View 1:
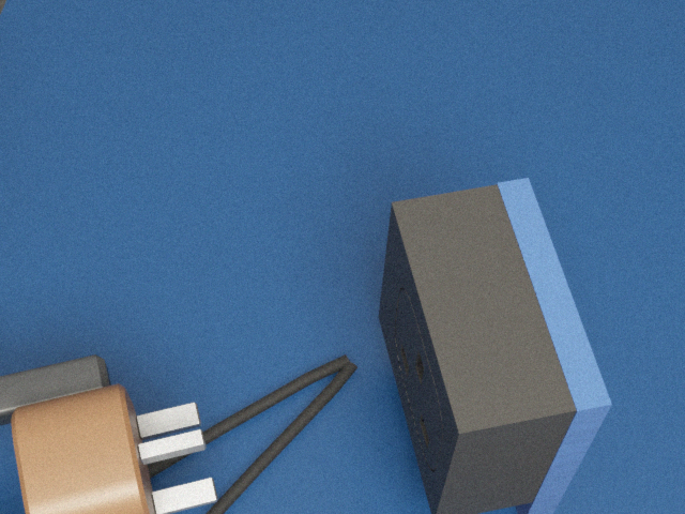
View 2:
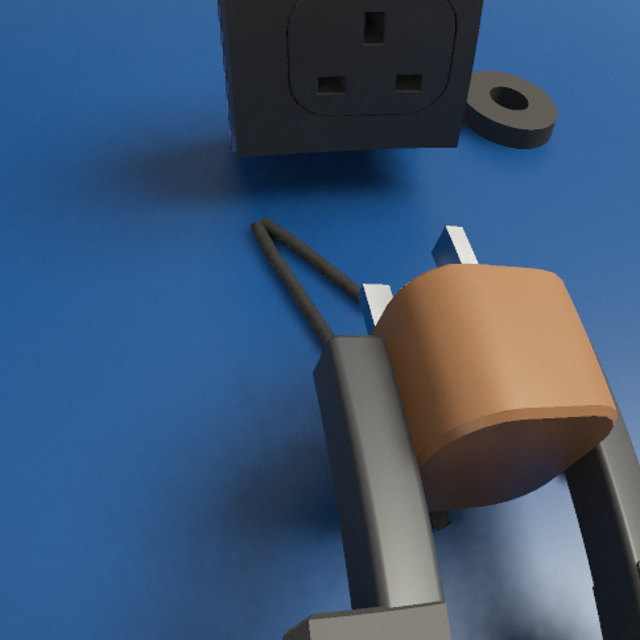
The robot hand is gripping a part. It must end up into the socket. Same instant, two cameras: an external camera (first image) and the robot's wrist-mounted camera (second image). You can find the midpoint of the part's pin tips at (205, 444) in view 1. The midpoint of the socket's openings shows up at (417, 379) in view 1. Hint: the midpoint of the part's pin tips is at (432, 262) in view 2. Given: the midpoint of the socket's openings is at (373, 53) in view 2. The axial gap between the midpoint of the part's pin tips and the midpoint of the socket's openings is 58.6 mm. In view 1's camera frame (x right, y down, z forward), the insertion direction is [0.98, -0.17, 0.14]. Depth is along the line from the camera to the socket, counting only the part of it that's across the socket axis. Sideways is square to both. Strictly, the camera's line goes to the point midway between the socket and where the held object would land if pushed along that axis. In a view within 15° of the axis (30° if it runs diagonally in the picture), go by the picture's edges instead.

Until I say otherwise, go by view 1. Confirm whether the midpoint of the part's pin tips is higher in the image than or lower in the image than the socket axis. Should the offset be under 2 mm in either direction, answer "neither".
Lower

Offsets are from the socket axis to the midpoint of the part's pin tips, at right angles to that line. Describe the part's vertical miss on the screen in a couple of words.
Too far down

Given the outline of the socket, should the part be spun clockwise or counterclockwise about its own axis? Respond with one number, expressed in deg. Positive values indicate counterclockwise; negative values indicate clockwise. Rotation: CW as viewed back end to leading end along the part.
11.5

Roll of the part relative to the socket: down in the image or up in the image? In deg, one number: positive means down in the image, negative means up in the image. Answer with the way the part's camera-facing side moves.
11.5

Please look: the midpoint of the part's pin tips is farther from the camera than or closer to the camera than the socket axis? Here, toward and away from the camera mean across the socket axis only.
Farther

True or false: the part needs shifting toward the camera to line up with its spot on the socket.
True

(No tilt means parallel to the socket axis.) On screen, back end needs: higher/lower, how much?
Higher, 2.8°

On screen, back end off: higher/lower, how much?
Lower, 2.8°
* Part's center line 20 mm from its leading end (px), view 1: (133, 462)
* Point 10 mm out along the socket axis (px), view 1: (381, 386)
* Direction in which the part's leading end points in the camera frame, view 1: [0.97, -0.22, 0.14]
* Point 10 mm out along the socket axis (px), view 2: (383, 73)
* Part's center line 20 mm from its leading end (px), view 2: (460, 340)
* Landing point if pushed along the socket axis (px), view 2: (369, 104)
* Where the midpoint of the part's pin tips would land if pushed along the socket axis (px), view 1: (412, 405)

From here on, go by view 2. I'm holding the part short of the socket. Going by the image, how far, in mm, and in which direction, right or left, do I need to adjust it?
7.0 mm, right

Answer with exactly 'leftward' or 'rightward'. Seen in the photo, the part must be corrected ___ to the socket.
rightward
